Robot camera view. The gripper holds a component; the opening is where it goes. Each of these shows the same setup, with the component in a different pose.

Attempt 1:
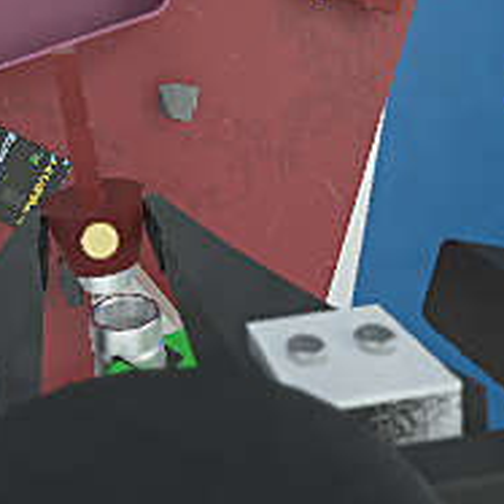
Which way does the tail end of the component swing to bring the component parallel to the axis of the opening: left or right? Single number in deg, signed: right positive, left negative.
5

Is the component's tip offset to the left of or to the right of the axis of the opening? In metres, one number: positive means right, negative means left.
-0.0036

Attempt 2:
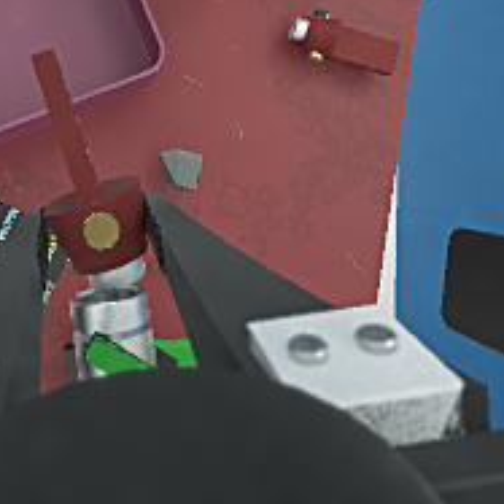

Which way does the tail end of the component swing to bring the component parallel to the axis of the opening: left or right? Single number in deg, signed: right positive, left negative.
11

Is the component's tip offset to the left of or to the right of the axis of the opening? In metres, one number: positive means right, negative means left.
0.0037

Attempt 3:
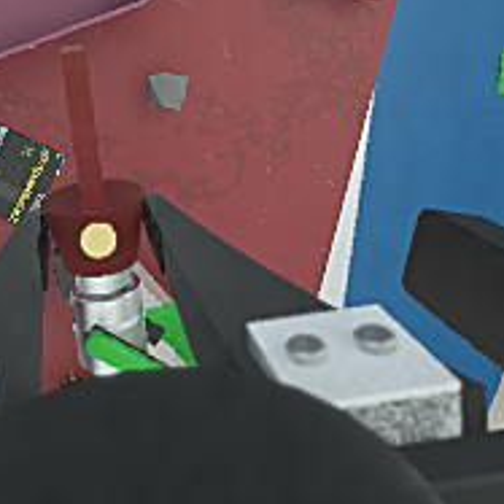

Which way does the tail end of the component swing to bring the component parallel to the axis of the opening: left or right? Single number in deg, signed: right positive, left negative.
0

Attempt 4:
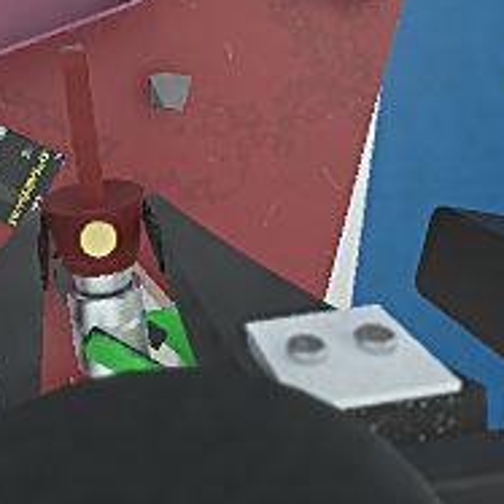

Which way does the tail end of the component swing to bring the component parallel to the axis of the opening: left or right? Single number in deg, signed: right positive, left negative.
0

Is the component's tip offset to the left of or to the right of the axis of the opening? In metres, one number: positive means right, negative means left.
0.0000

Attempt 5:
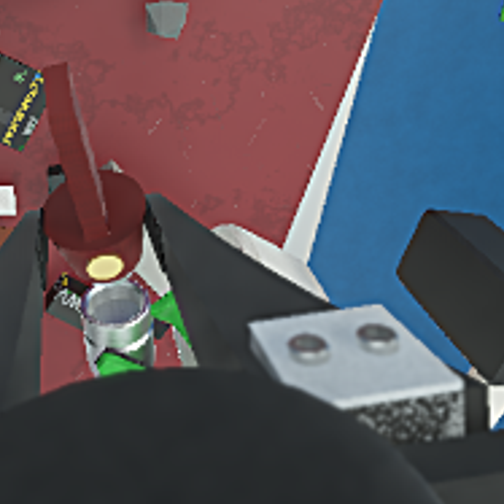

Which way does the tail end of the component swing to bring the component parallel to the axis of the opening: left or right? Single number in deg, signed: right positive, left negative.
6

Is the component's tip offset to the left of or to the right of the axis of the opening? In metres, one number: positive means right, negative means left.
0.0000

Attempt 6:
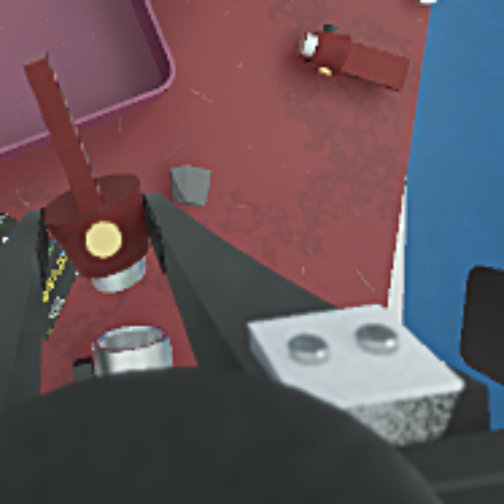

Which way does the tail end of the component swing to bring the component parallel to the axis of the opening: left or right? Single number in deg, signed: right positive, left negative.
13

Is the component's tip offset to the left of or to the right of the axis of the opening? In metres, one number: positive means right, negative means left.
-0.0001
